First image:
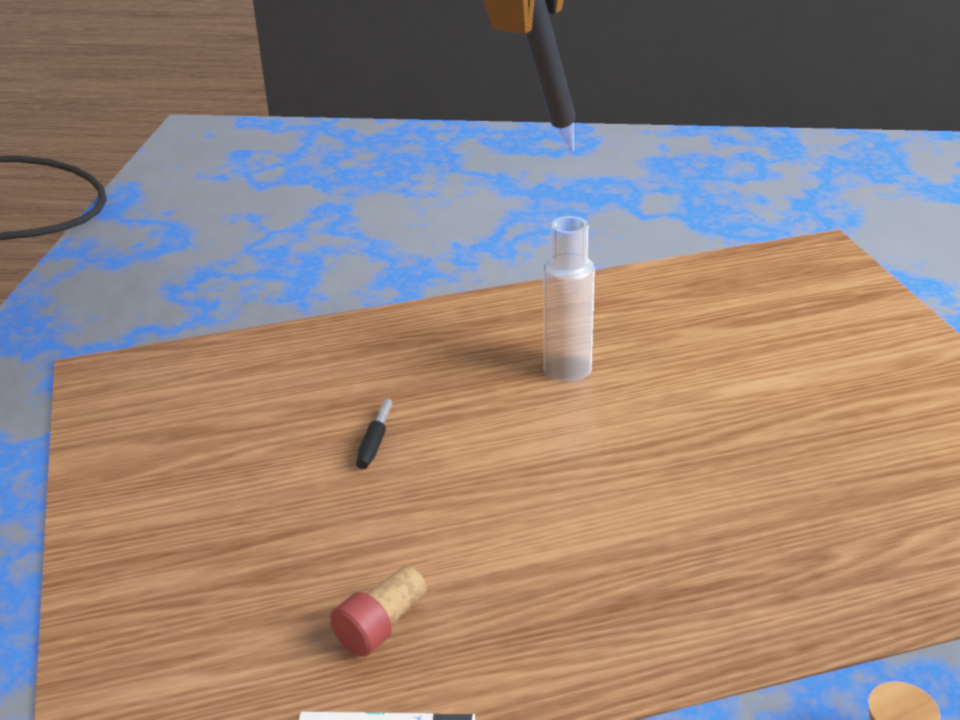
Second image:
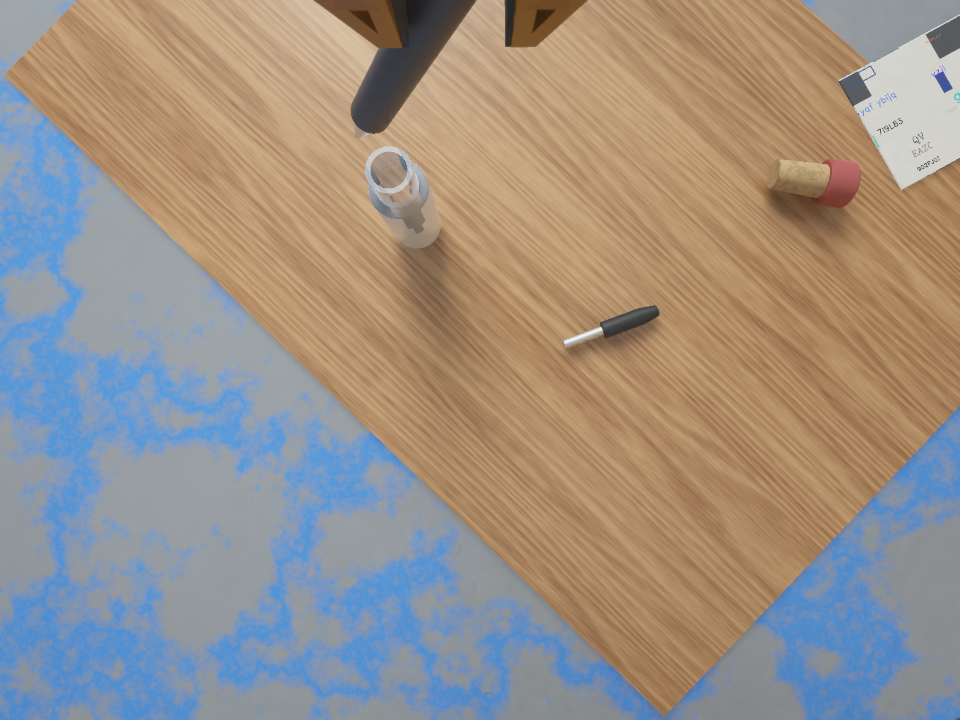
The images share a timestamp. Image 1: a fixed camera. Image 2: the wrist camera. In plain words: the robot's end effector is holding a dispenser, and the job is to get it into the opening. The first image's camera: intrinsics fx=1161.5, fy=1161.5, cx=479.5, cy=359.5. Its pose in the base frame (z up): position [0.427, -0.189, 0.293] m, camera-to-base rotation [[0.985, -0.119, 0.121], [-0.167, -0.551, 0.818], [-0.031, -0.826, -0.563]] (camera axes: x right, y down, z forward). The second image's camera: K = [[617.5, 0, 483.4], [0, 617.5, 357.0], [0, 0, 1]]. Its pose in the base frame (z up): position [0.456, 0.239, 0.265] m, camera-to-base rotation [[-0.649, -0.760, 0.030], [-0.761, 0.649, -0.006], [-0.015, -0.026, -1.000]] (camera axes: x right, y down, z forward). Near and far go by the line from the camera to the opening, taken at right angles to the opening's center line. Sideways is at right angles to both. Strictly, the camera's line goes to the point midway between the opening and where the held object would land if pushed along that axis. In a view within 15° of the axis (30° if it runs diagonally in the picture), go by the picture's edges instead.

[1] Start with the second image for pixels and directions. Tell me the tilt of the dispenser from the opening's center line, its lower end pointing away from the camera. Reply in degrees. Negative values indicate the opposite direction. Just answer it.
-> +13.3

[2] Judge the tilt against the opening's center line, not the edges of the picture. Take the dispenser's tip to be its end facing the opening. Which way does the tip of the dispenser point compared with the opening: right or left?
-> Left

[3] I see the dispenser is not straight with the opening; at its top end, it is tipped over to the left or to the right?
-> It is tipped to the right.

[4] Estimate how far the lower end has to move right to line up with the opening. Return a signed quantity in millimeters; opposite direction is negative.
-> +3

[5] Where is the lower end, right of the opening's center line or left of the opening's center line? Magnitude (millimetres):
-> 3 mm left

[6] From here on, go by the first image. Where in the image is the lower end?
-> (571, 150)

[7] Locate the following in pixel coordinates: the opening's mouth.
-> (569, 224)

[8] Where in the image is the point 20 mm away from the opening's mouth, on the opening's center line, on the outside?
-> (570, 179)

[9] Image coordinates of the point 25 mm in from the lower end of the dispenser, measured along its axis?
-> (558, 103)

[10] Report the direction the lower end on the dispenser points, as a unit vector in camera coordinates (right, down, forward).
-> [0.26, 0.57, 0.78]

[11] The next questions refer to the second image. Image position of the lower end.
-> (357, 135)

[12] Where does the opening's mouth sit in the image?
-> (388, 169)

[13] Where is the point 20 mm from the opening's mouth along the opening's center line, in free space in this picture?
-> (376, 146)

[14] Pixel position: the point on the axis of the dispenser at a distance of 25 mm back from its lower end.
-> (378, 100)

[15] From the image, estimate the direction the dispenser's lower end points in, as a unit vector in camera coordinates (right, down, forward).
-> [-0.38, -0.01, 0.92]

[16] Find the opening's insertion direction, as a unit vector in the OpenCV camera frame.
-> [0.02, 0.03, 1.00]

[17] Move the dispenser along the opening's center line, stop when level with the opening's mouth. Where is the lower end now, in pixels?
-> (378, 173)

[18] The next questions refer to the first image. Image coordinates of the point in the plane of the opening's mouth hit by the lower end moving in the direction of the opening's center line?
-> (570, 220)

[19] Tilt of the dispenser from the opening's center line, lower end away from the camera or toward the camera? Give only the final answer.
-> Away
